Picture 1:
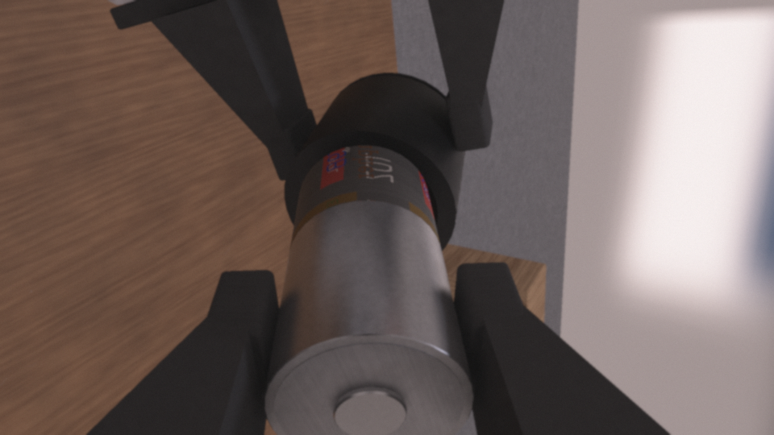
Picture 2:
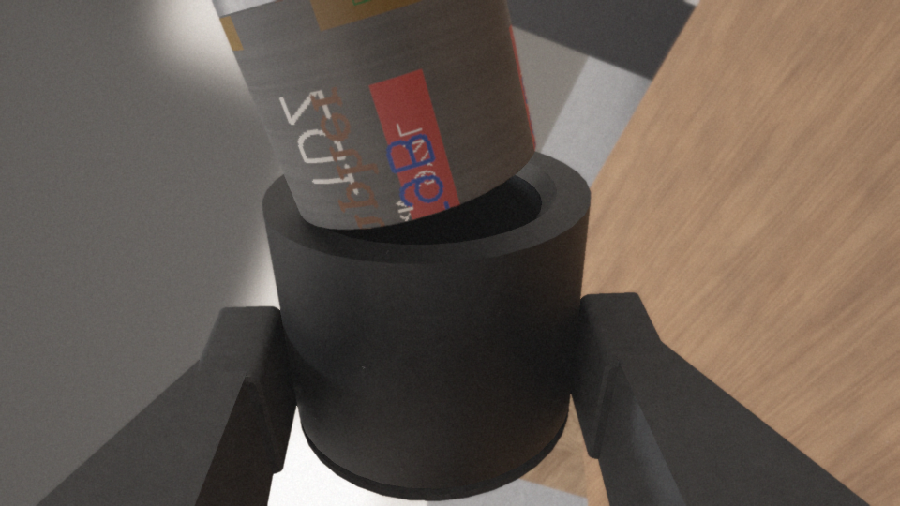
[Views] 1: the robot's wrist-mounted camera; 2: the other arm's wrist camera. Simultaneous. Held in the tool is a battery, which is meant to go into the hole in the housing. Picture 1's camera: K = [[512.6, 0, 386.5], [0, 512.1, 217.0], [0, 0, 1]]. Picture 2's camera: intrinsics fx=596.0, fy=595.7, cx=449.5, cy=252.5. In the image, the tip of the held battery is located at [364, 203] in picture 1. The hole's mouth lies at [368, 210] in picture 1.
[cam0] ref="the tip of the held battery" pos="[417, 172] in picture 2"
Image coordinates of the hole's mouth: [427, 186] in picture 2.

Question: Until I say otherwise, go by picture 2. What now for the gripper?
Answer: Tilt the battery's rear end 14° to the right, pivoting on its tip. Move the battery 1.4 mm to the right and 4.7 mm further from the camera. Then push it straight in.
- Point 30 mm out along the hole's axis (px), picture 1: [338, 287]
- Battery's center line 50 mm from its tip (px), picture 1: [368, 354]
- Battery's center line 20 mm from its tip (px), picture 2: [370, 22]
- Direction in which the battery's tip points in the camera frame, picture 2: [0.26, 0.86, 0.45]
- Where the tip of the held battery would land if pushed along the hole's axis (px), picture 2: [418, 199]
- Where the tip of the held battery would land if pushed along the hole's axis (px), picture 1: [367, 194]
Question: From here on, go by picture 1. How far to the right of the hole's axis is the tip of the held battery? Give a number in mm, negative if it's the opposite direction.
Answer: -1.6
